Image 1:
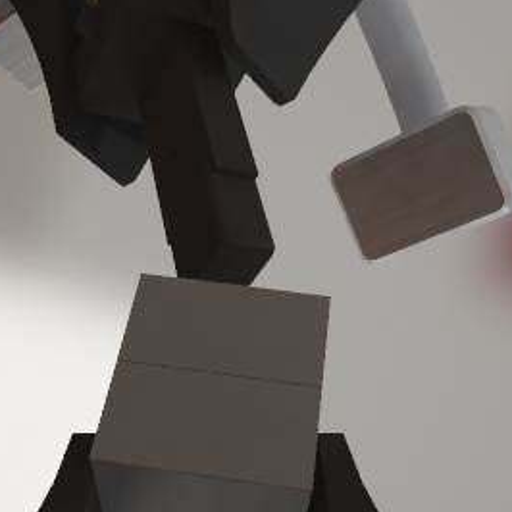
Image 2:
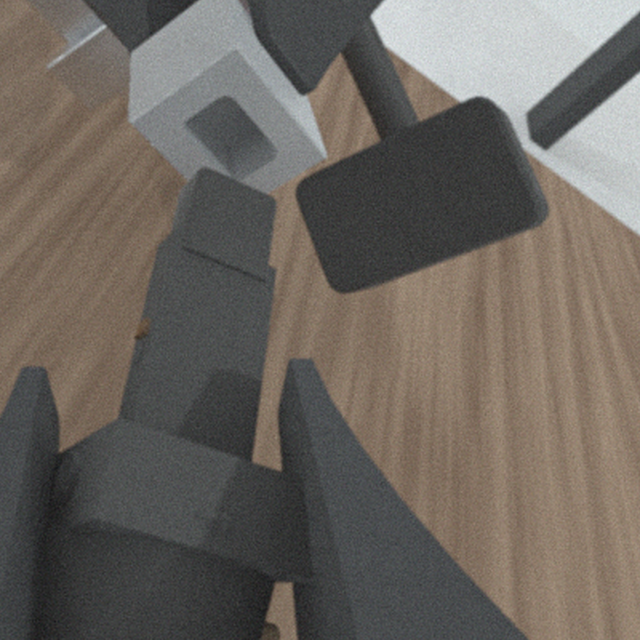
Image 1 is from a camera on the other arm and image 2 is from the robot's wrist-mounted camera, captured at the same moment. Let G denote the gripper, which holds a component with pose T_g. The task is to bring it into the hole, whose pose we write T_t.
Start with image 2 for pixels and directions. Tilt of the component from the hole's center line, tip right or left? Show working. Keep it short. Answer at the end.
Tip at [228, 194]
50 mm back along its center line: [166, 540]
If it were straight, that would be at [271, 501]
The difference has a component of 119.0 px left
At about 9.27 px/mm, that's 119.0 / 9.27 = 12.8 mm
Its tail end leans asin(12.8 / 50) = 15° that way, so its tip points right
So: right

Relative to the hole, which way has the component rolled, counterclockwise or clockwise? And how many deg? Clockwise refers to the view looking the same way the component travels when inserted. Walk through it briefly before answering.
Across its tip, its midline runs from [191, 178] to [264, 210]
Matched to the hole, that would run from [203, 170] to [252, 216]
So it's rolled about 25° counterclockwise
So: counterclockwise, 25 degrees

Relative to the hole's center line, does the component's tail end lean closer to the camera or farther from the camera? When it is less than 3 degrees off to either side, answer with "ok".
farther

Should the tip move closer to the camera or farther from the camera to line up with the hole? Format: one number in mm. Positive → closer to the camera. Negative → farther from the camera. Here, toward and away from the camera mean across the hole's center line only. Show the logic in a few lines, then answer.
Image 2: tip at [228, 194], hole at [230, 141]
Image 1: tip at [228, 276], hole at [232, 353]
Let g be the gap along the axis, d the offset away from image 2's camera, and s the offset to the right in image 2
s ≈ -1.6 mm
In image 2 it looks 7.9 mm out along the axis: 0.56 g + 0.83 d + 0.01 s = 7.9
In image 1 it looks 9.6 mm out along the axis: 0.81 g + 0.49 d + 0.33 s = 9.6
Solving: g = 11.4 mm, d = 1.9 mm
So: +1.9

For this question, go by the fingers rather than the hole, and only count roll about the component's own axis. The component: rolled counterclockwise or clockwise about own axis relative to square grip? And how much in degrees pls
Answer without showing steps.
clockwise, 25 degrees
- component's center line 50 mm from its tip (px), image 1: [166, 31]
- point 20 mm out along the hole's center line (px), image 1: [253, 236]
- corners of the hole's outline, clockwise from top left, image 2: [177, 126], [228, 91], [282, 154], [232, 185]
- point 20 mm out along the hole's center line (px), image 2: [243, 219]
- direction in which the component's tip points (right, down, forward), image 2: [0.18, -0.83, 0.52]
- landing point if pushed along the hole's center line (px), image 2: [222, 151]
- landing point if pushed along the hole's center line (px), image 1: [214, 346]
